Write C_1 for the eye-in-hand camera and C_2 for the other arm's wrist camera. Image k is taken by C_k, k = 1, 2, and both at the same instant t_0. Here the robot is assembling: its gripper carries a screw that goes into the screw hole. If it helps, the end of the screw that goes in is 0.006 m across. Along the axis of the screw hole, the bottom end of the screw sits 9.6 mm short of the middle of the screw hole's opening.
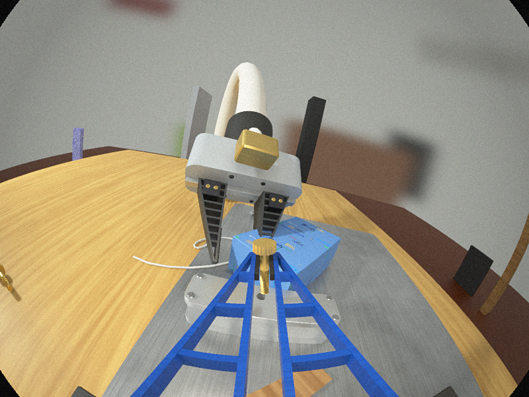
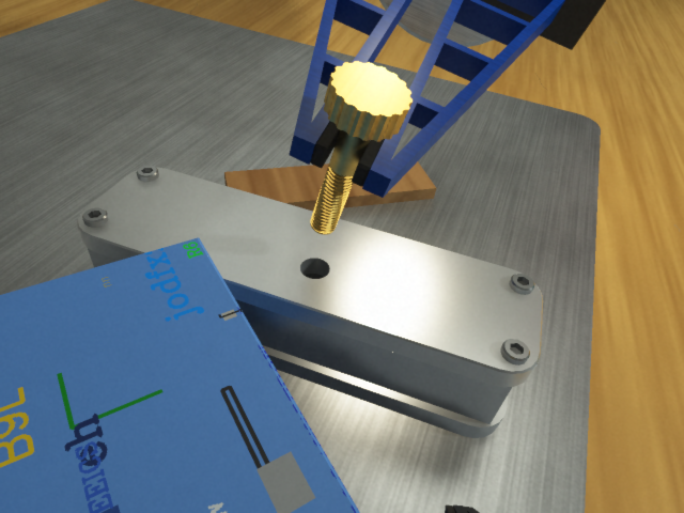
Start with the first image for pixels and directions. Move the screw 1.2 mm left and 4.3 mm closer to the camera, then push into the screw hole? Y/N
No. That move goes the wrong way. Swing the screw's back end 13.4 deg right and 4.6 deg closer to the camera, pivoting on its bottom. Move the screw 1.2 mm left and 4.3 mm farther from the camera. Then guide it straight in.
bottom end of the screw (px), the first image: (264, 292)
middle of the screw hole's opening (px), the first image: (261, 296)
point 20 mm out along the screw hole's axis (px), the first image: (267, 276)
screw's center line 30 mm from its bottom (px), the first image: (264, 253)
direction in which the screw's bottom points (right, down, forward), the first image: [0.00, 0.98, 0.18]
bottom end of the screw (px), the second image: (322, 225)
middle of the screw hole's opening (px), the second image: (315, 268)
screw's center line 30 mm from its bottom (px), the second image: (359, 121)
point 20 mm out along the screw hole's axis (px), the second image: (320, 199)
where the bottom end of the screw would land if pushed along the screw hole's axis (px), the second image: (319, 255)
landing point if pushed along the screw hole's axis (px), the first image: (261, 301)

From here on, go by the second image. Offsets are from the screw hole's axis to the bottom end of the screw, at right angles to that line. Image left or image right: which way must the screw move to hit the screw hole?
Image left

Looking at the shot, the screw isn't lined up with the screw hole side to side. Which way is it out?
Right

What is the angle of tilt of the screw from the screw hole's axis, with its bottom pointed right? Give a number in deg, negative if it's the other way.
-9.7

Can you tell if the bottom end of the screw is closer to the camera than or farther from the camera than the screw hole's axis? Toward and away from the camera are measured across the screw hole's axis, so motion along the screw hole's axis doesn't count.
farther

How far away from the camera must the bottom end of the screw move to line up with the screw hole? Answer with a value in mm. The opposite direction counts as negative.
-4.4
